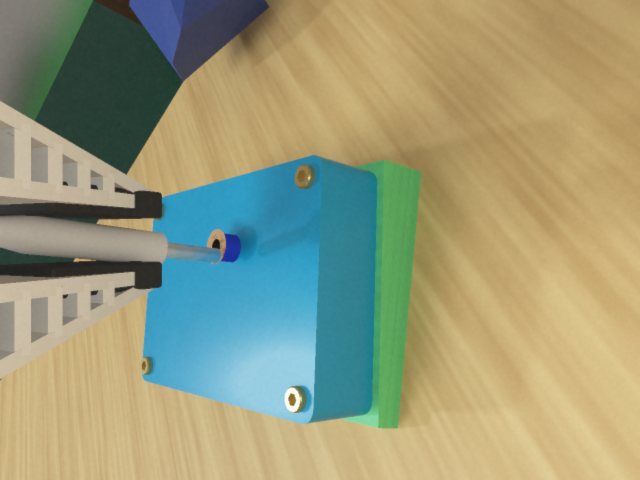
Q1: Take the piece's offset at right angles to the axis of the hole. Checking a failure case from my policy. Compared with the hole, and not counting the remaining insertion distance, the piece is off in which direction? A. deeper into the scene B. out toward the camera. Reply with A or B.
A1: B
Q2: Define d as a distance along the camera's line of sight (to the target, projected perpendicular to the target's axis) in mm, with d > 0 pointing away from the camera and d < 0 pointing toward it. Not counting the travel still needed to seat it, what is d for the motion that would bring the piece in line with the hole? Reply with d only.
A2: 5
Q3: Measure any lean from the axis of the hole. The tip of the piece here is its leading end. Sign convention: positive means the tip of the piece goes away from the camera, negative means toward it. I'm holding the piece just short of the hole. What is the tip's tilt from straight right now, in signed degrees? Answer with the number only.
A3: 3.4
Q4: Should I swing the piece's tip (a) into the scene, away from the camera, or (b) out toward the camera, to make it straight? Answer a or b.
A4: b
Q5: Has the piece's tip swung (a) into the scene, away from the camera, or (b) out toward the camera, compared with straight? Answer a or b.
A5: a
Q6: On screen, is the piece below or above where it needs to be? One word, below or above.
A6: below
